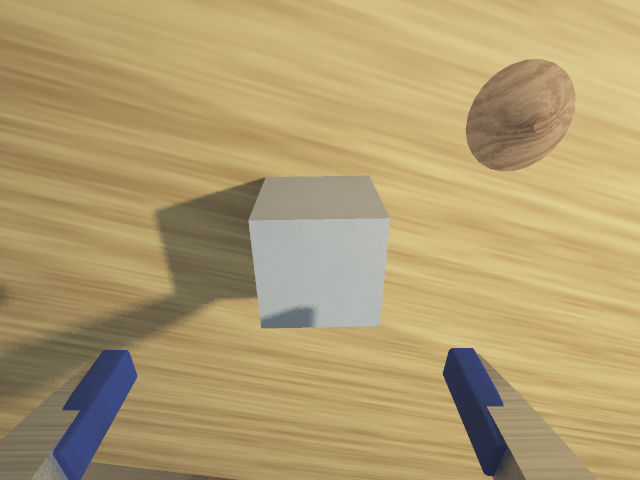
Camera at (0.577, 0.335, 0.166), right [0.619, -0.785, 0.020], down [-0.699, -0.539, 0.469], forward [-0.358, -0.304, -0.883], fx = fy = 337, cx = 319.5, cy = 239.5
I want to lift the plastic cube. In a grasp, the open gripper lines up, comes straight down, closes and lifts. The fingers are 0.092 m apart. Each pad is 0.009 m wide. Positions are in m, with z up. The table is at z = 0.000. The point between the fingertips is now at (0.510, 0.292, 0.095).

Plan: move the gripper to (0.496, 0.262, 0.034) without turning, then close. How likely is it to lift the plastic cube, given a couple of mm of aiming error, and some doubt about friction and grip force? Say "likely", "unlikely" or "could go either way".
could go either way
